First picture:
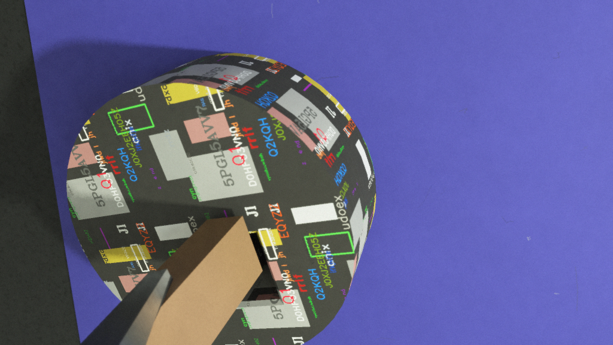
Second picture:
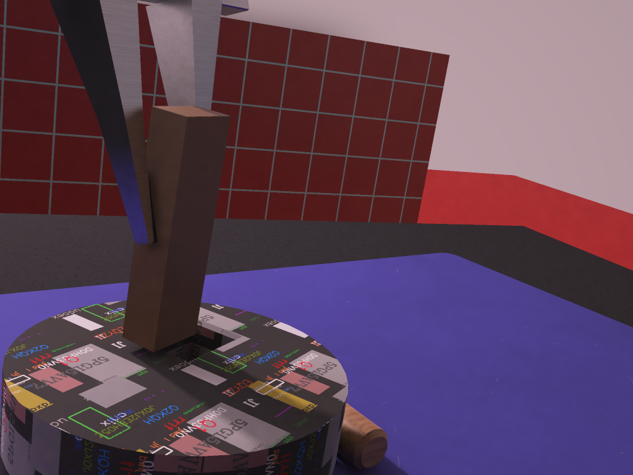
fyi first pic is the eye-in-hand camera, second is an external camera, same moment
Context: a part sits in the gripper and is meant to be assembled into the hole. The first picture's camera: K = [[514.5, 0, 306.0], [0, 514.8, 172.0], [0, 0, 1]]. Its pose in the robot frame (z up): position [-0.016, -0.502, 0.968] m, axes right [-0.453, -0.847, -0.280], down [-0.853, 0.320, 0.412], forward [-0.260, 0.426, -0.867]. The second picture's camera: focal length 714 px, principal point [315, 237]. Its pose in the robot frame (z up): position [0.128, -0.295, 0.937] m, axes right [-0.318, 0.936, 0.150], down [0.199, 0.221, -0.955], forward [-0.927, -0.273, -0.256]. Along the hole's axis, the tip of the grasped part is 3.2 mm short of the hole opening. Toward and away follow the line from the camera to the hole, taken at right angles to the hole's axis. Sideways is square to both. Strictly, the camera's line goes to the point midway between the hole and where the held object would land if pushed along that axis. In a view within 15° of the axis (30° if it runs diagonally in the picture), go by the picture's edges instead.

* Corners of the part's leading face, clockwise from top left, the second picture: [122, 337], [165, 320], [195, 334], [153, 352]
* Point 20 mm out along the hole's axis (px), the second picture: [197, 283]

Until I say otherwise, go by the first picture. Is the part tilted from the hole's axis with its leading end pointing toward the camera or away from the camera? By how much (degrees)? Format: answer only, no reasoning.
2 degrees toward

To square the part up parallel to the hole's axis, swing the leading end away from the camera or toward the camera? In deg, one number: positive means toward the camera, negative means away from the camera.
-2
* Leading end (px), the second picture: [159, 335]
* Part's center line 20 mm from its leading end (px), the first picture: [205, 280]
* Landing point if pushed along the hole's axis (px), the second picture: [158, 344]
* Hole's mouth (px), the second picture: [190, 337]

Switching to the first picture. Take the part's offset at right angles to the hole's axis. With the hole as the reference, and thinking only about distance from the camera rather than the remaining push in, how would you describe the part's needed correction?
Further from the camera

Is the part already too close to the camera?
Yes
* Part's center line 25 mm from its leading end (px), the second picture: [169, 266]
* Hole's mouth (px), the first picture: [241, 271]
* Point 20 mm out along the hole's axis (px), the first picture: [216, 308]

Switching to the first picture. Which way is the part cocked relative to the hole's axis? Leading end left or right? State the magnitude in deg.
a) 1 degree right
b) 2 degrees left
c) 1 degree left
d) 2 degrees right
d
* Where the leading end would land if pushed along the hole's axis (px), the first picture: [239, 239]
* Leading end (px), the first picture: [235, 244]
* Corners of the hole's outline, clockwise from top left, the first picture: [203, 240], [254, 234], [279, 301], [229, 304]
